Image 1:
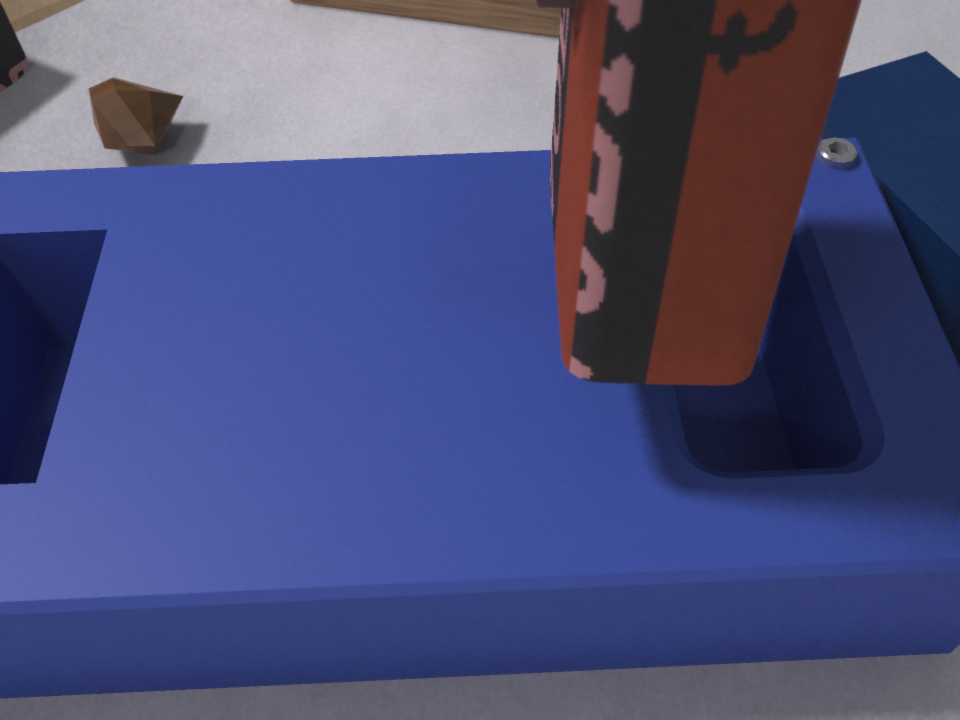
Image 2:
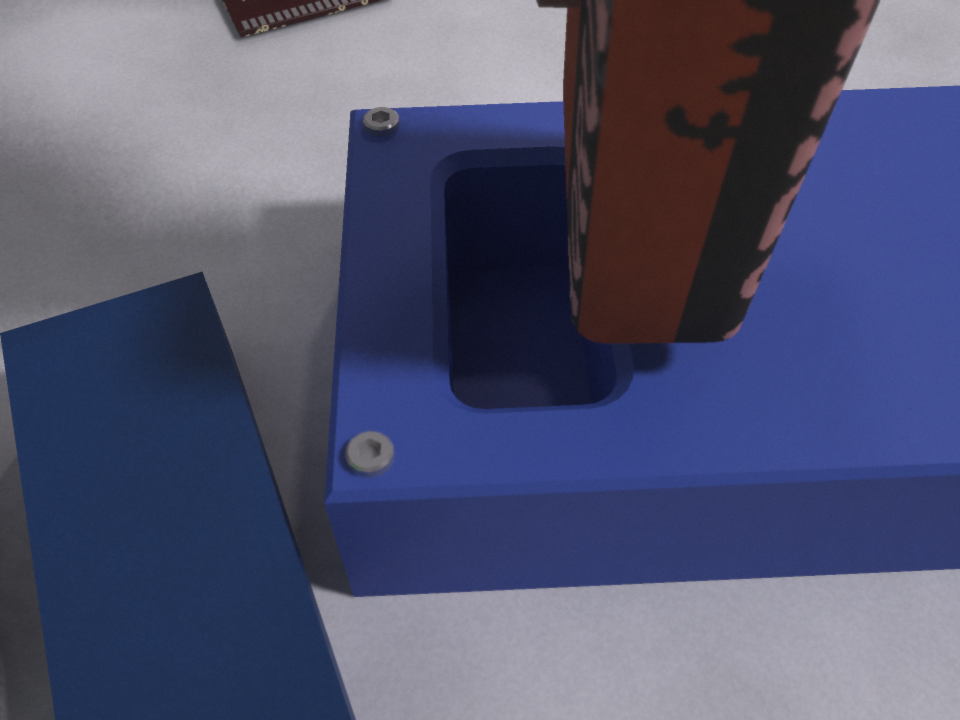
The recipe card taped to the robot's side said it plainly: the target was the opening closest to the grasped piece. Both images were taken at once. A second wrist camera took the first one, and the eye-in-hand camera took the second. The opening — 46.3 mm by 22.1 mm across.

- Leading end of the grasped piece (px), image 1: [639, 256]
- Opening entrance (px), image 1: [744, 314]
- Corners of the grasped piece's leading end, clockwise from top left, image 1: [548, 159], [696, 162], [760, 386], [563, 382]
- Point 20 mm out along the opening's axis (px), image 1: [780, 205]
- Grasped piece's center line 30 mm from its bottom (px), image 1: [676, 20]
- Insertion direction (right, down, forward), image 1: [0.02, 0.60, 0.80]
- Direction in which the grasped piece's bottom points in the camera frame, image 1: [-0.01, 0.73, 0.68]
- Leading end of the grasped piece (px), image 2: [646, 192]
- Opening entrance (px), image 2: [523, 264]
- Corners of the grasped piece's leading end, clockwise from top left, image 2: [562, 66], [709, 63], [746, 342], [571, 343]
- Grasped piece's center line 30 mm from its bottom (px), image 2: [680, 12]
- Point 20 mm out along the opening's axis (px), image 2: [526, 154]
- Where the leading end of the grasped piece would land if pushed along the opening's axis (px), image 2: [635, 258]
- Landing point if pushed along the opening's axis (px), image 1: [627, 321]

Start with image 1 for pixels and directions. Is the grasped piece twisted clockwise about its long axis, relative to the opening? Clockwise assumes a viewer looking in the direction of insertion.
Yes

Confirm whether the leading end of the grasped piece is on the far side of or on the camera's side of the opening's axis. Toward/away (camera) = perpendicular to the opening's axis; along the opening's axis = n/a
Camera's side

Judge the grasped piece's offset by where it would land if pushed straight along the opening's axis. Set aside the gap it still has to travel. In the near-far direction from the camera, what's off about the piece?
It's too near the camera.

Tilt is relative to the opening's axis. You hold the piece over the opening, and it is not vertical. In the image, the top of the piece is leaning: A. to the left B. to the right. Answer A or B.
A

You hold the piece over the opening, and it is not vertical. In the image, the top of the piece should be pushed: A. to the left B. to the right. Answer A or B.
B

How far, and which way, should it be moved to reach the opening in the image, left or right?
14.8 mm right

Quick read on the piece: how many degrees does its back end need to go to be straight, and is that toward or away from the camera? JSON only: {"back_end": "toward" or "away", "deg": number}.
{"back_end": "toward", "deg": 10}

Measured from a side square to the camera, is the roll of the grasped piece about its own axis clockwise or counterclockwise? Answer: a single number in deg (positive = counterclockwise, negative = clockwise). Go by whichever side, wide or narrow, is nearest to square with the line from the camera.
+11
